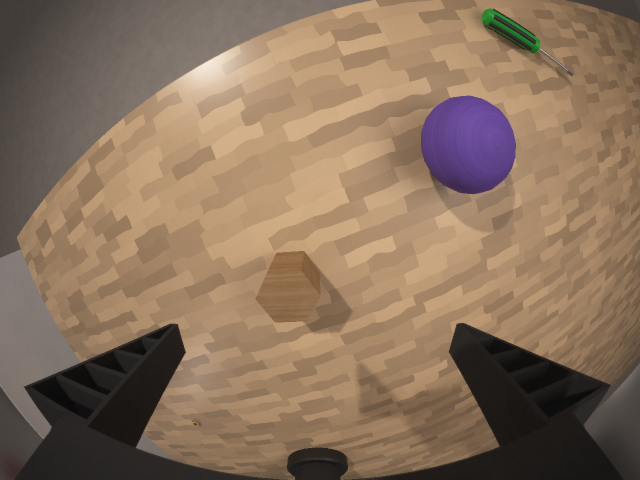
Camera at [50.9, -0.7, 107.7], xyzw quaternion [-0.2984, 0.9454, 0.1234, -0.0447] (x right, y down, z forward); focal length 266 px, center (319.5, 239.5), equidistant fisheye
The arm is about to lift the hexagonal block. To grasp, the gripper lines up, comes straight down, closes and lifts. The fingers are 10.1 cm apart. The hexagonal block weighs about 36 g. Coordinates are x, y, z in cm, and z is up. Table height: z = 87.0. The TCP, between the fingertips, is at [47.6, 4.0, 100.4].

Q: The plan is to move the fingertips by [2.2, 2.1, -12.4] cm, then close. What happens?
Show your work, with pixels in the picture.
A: Open fingertips: [218, 251] and [343, 251]
Their height above the table: 1.0 cm
Way in: clear.
The fingers overlap it by 3.3 cm from their tips.
They meet a corner or a slope.
That's too steep for friction to hold.
Answer: It slips out as the fingers close.
